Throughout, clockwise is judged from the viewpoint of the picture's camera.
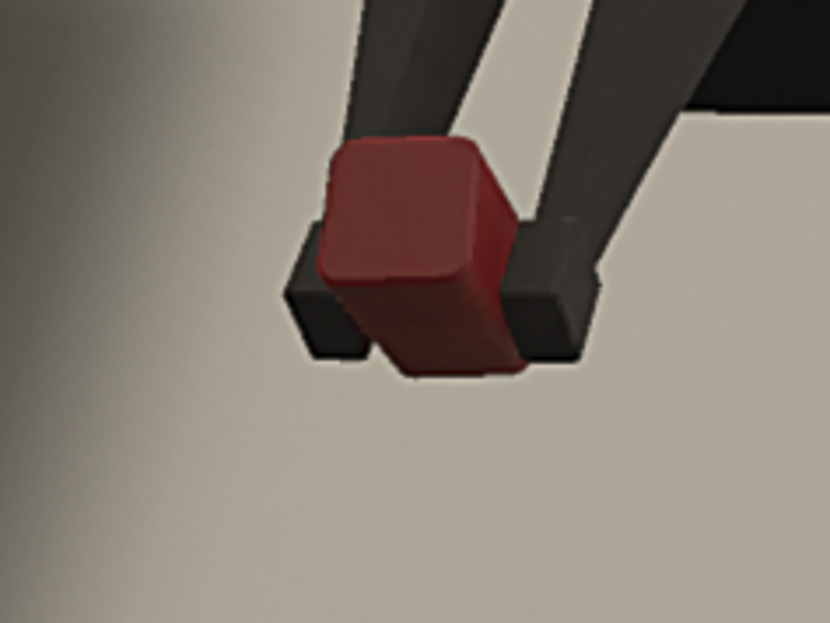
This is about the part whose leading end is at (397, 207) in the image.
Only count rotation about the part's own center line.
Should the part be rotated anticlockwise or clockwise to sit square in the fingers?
clockwise
